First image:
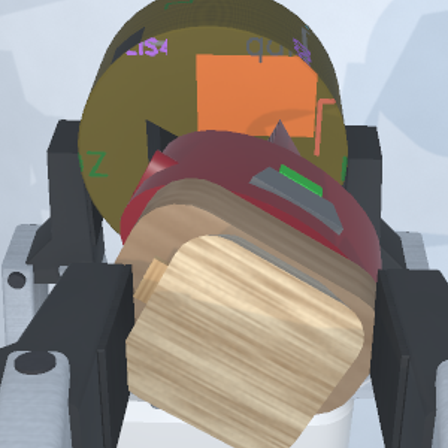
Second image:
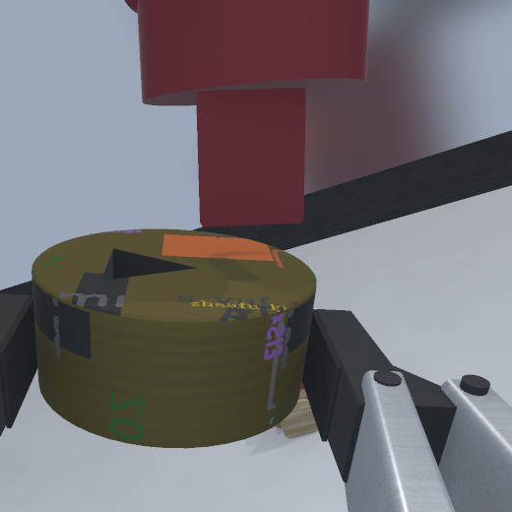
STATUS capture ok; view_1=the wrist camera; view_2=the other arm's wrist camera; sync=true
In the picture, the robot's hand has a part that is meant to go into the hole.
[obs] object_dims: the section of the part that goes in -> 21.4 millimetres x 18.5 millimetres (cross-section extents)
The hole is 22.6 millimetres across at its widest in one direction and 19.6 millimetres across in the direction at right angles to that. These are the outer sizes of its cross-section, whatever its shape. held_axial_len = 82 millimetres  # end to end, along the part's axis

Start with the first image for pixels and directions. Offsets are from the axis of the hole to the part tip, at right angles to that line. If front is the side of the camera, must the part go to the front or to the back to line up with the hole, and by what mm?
To the back, 4.9 mm.
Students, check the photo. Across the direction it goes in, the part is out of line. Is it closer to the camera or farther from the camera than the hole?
Closer
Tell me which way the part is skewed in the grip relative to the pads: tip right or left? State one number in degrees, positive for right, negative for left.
5
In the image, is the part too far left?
No
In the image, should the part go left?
Yes
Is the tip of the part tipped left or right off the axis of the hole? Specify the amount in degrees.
Right, 6°
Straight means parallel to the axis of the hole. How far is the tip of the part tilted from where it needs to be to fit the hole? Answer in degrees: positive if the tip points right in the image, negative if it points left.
+6°
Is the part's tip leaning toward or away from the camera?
It's leaning away from the camera.
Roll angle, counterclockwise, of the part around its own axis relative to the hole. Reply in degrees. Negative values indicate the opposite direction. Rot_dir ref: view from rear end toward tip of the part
-28
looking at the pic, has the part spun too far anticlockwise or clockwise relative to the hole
clockwise
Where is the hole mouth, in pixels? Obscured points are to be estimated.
[177, 166]
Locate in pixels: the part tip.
[280, 174]
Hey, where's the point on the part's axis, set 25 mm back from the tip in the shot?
[270, 213]
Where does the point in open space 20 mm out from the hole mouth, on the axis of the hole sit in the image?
[169, 210]
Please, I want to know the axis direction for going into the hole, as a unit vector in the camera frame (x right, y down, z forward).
[0.01, -0.62, 0.78]
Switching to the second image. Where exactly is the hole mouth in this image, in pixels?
[137, 264]
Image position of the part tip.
[247, 223]
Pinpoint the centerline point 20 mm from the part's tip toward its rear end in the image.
[247, 124]
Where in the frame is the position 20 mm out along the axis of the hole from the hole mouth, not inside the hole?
[139, 169]
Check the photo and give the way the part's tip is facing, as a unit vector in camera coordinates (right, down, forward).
[0.04, 0.96, 0.27]
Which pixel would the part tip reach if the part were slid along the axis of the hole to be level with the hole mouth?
[243, 265]
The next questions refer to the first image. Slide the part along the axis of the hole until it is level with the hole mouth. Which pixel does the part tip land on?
[279, 154]
